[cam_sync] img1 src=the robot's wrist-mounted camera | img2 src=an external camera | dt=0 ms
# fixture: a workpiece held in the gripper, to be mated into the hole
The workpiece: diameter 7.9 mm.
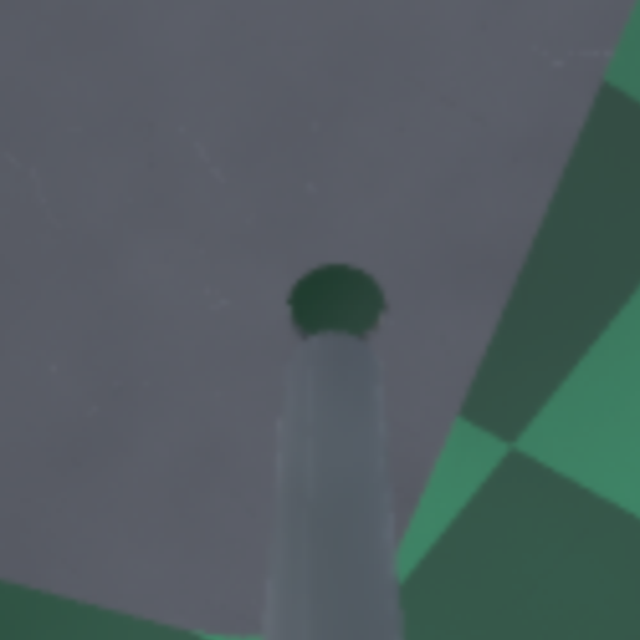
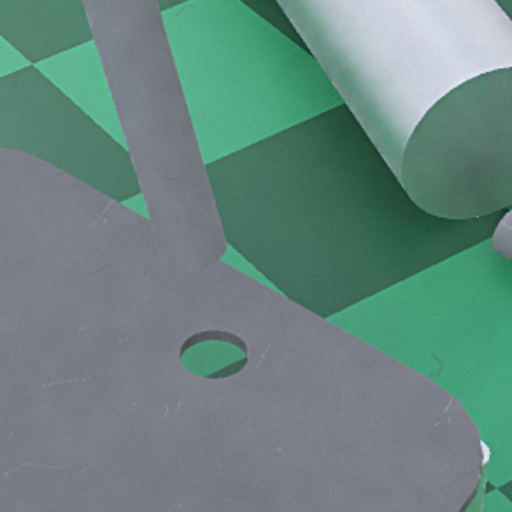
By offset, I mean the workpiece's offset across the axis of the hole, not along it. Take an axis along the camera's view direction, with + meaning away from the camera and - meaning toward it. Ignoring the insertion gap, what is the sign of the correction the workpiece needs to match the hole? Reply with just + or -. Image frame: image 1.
+

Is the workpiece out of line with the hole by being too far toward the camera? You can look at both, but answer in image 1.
Yes

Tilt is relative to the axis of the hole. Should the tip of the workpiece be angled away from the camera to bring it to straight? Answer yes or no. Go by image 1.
no

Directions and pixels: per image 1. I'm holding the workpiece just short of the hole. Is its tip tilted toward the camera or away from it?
Away from the camera.
